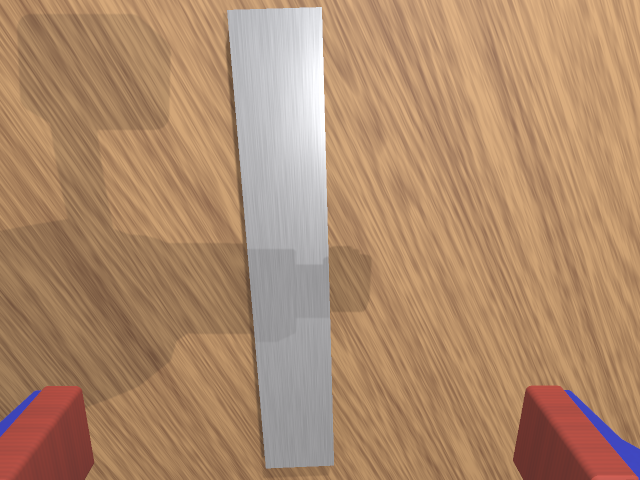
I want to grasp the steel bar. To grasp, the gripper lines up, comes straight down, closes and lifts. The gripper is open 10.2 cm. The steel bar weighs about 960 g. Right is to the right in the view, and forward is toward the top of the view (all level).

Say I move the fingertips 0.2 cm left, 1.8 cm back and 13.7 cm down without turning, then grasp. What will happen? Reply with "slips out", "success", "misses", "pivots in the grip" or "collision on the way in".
success

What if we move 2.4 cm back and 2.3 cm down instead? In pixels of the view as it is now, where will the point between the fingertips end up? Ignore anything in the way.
(307, 438)

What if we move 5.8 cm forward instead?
(303, 186)
